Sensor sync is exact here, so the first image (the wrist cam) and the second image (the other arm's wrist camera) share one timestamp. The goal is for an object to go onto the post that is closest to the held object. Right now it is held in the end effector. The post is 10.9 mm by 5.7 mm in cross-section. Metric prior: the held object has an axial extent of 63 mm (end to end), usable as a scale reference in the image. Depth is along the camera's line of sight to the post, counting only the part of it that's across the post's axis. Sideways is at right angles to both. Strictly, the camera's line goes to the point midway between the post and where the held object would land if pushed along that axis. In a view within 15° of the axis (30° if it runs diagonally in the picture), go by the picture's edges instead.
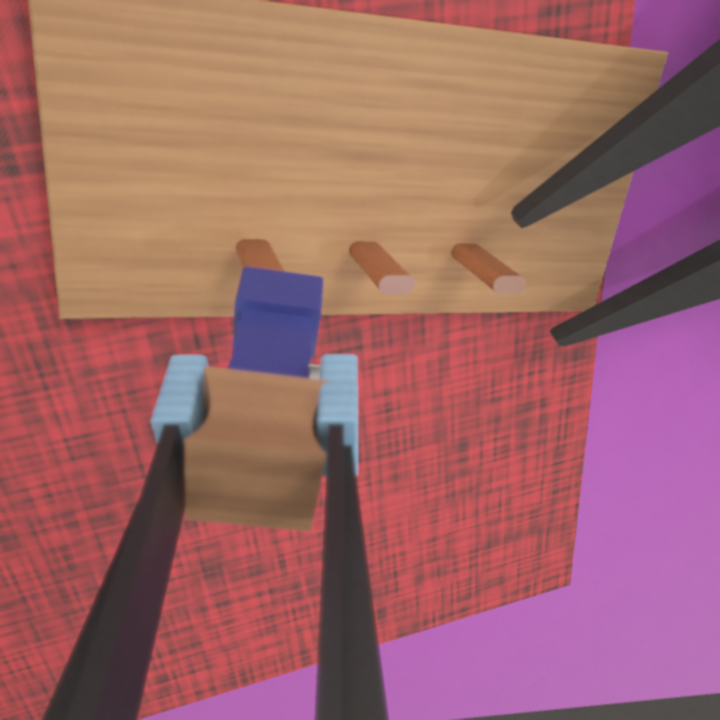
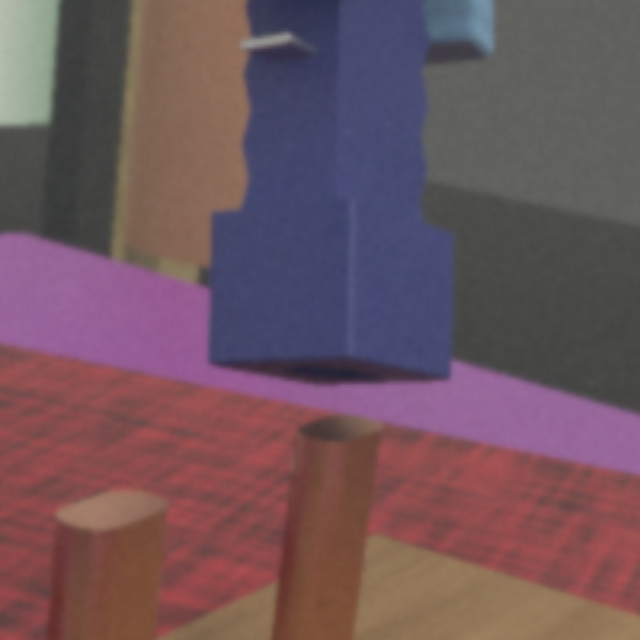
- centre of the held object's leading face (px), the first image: (281, 295)
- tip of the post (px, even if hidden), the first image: (271, 285)
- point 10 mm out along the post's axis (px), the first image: (277, 299)
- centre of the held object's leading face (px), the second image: (332, 373)
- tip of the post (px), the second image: (339, 427)
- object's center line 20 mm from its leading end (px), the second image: (336, 164)
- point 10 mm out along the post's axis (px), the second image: (352, 326)
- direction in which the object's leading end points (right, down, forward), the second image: [-0.03, 1.00, -0.06]
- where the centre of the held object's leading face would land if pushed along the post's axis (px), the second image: (325, 429)
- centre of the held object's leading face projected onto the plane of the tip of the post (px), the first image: (277, 287)
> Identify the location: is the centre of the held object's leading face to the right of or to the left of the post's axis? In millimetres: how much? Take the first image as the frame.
1.2 mm right
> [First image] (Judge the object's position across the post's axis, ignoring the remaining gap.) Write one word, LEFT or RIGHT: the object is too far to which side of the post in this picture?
RIGHT
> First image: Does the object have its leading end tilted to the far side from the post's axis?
no
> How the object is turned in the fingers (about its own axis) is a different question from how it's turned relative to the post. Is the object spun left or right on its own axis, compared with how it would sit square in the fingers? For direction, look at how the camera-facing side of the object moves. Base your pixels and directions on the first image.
right
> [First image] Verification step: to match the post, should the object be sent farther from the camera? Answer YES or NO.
NO
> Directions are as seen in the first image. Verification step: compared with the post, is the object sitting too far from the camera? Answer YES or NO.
YES
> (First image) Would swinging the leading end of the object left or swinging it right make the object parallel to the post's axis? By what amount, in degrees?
20 degrees left
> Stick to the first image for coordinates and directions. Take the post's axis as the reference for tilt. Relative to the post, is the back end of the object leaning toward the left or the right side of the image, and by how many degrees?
Toward the left side, 20 degrees
